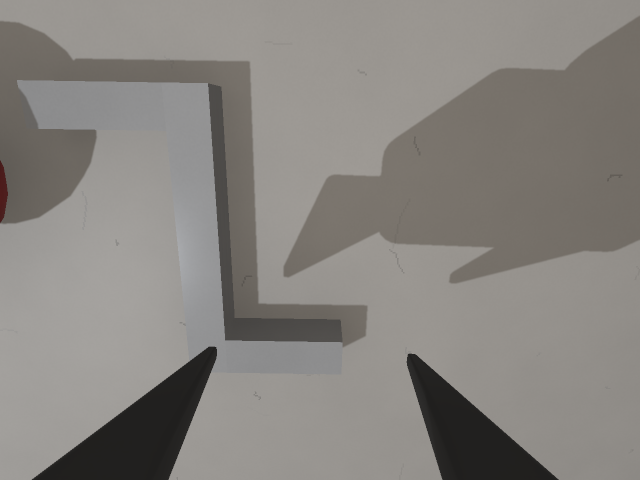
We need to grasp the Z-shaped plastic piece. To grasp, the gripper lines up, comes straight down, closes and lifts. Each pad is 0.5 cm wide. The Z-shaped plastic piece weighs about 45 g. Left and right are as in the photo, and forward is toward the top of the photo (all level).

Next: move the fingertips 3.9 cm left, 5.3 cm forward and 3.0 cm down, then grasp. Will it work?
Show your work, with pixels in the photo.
Open fingertips: (118, 179) and (293, 185)
Their height above the table: 0.6 cm
Way in: clear.
The fingers overlap it by 1.2 cm from their tips.
Width at the pads: 1.4 cm
Once gripped, the pads press on it head-on.
Weight: about 45 g
Center of mass: (205, 237), 2.0 cm horizontally from the middle of where it's gripped
The pads can hold that.
Answer: Yes.
